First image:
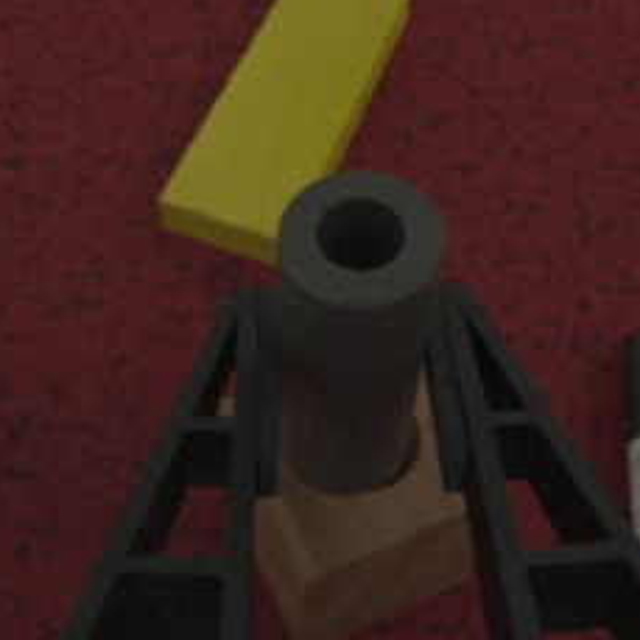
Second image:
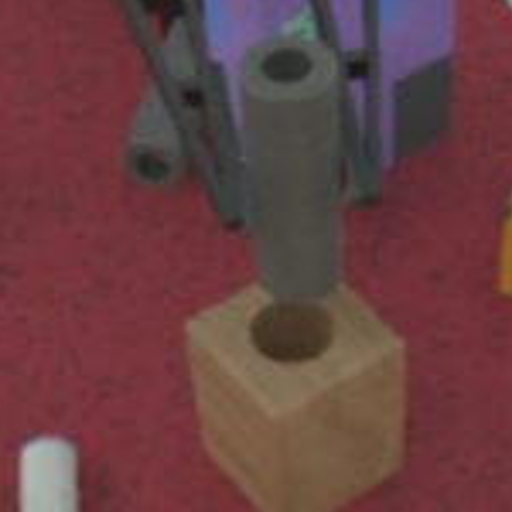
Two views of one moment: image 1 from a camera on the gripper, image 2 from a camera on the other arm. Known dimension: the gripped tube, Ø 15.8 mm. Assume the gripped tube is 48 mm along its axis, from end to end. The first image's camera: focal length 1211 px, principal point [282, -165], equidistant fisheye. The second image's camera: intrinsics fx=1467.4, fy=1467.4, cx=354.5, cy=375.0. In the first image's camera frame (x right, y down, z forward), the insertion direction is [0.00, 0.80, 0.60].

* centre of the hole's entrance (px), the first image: [361, 439]
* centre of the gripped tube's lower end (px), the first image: [343, 439]
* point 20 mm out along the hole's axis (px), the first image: [370, 373]
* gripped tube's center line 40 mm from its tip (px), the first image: [357, 276]
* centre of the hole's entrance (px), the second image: [292, 330]
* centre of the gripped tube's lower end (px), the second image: [299, 271]
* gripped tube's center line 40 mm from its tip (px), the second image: [289, 102]
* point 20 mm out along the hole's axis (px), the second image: [286, 256]
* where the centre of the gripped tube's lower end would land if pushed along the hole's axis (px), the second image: [302, 308]
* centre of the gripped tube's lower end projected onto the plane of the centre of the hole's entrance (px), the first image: [340, 470]
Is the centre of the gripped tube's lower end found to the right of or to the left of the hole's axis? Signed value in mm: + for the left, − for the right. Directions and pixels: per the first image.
+2.3
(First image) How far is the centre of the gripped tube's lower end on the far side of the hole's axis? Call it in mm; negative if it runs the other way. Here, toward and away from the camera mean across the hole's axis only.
-5.1
